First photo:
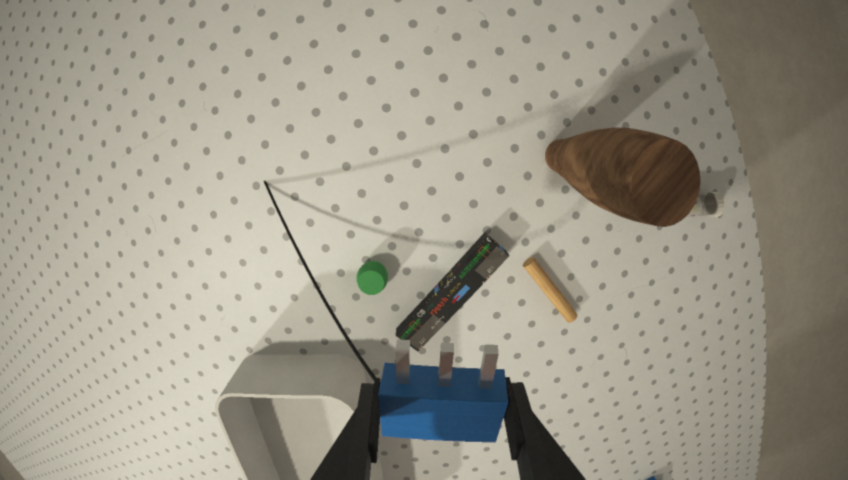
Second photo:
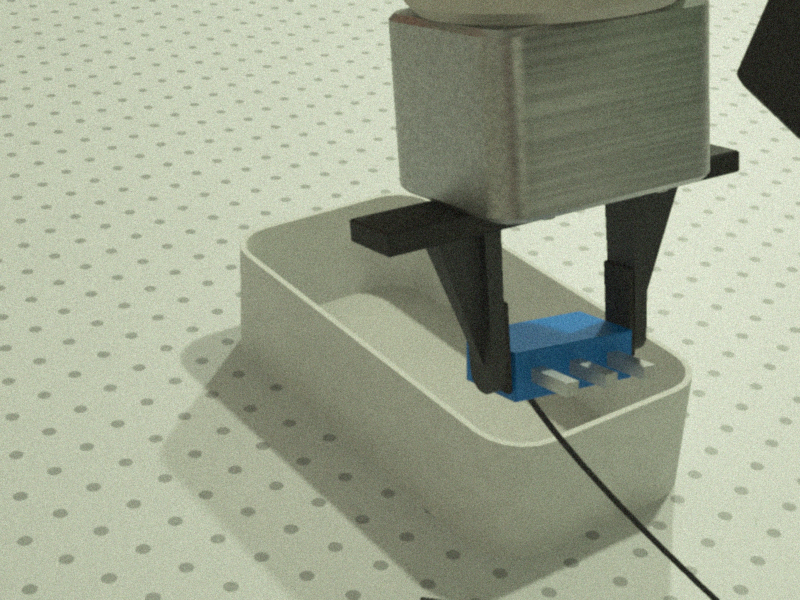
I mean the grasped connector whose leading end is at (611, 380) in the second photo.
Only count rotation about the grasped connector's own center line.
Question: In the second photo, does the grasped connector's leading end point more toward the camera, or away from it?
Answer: toward
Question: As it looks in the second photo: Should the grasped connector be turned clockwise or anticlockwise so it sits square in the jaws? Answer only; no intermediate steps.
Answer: anticlockwise
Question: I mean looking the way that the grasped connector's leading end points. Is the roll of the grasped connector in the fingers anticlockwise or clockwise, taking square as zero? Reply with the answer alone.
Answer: anticlockwise
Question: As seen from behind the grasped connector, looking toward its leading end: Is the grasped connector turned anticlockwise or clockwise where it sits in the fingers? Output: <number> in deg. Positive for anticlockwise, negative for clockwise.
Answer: 5
